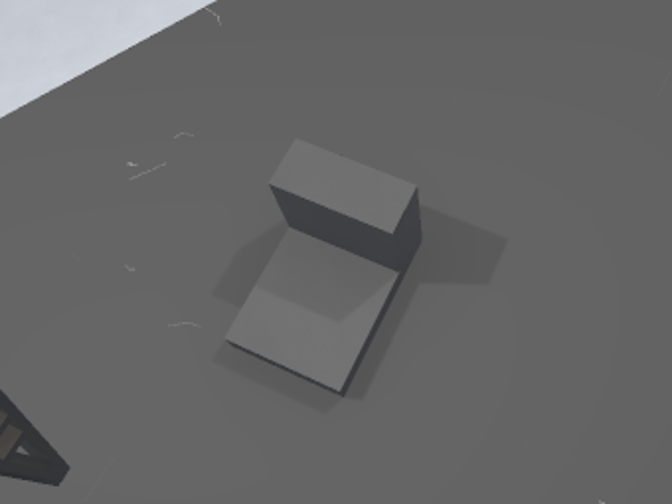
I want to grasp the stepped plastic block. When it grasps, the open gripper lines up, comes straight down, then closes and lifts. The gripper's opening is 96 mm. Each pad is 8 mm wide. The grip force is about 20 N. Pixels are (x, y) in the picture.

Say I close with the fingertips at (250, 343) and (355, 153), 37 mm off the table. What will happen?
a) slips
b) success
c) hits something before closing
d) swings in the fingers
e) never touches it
b
